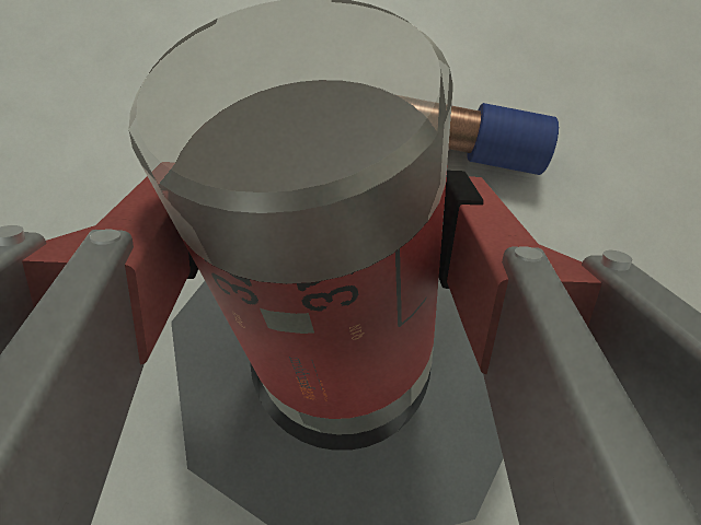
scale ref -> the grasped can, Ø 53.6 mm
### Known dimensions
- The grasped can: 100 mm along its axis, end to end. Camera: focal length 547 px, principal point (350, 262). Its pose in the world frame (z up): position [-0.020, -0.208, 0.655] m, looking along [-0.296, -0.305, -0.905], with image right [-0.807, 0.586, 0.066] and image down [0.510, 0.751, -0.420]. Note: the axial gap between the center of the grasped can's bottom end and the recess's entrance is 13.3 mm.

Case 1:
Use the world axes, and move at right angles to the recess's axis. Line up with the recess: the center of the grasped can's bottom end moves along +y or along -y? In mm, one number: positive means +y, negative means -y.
-2.0
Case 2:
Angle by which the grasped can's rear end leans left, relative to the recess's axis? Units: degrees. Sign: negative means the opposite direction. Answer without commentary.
11
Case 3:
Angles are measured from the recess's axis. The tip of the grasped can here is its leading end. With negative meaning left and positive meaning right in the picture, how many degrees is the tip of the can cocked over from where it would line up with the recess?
11°
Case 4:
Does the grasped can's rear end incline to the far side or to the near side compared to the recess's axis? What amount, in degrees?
far side, 9°
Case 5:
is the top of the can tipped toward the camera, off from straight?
no
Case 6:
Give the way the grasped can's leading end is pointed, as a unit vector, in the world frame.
[-0.02, 0.24, -0.97]
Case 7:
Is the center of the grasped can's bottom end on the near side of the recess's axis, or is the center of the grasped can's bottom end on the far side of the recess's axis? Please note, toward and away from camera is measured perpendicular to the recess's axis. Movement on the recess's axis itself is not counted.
near side
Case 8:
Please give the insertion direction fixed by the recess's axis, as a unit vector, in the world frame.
[0.00, 0.00, -1.00]
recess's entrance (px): (341, 355)
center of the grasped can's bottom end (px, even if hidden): (345, 350)
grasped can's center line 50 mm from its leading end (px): (325, 256)
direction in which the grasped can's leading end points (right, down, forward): [0.09, 0.58, 0.81]
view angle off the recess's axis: 15°
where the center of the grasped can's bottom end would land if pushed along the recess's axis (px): (343, 361)
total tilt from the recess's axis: 14°
